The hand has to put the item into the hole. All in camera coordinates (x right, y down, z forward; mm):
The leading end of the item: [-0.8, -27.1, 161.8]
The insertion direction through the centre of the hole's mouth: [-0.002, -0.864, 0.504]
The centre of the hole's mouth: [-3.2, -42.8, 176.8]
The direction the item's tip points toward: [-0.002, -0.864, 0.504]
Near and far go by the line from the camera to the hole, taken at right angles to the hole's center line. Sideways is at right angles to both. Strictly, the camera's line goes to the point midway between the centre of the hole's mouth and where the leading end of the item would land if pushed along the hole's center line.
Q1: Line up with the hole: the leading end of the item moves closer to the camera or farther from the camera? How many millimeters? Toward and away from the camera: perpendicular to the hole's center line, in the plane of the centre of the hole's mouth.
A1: farther, 5.1 mm
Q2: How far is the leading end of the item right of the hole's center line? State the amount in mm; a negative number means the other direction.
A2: 2.3
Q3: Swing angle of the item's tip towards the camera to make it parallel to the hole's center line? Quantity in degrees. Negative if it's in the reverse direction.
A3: 0
